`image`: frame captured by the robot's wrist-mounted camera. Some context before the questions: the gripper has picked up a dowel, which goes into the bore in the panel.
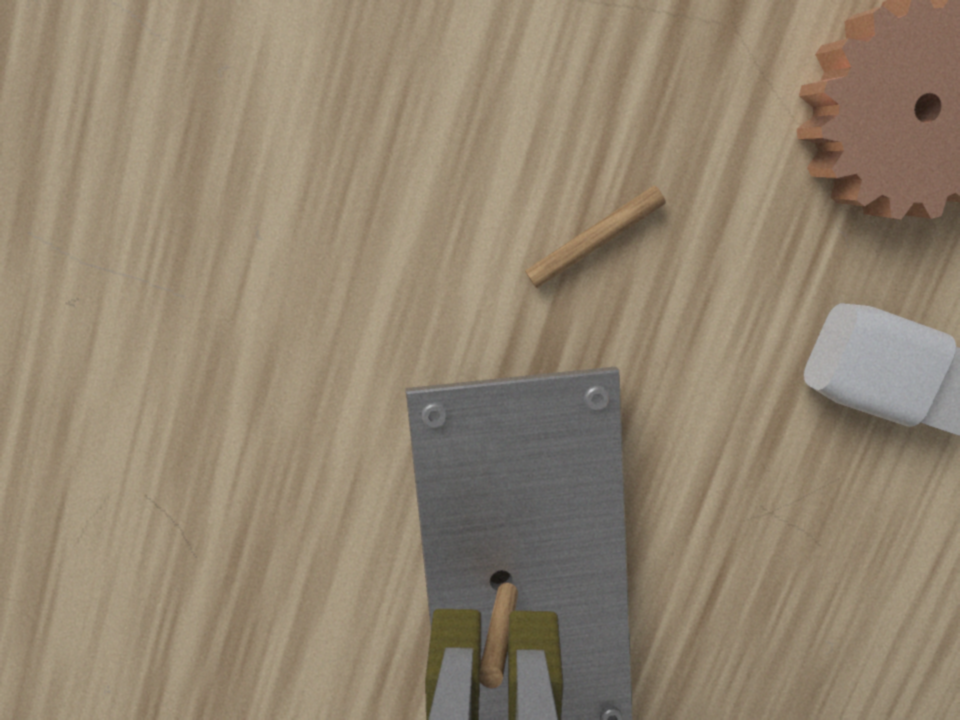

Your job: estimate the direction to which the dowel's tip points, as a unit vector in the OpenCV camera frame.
[0.13, -0.20, 0.97]

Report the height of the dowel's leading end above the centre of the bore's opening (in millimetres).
0.7 mm

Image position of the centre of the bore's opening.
[501, 580]

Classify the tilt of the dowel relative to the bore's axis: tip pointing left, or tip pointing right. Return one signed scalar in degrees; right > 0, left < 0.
12

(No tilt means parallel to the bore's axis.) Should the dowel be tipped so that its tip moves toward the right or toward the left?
Its tip should move toward the left.

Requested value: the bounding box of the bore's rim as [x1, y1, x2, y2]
[489, 570, 512, 591]

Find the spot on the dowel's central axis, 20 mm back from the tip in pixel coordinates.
[498, 640]

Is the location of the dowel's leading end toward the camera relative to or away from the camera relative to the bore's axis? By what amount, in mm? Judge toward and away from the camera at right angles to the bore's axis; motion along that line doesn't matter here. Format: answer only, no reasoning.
Away, 2.9 mm

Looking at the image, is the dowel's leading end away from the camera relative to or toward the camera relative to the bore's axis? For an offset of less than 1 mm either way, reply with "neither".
Away

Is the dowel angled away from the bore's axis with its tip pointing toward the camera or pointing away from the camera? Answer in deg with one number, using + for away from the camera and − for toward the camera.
5

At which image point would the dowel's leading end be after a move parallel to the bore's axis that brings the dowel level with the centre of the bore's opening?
[507, 591]

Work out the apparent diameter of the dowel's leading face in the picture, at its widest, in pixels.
21 px

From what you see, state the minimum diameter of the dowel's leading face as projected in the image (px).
19 px

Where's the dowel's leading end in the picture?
[507, 592]

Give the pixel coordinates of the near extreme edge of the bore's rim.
[498, 570]

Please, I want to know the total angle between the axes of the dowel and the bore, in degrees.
13°
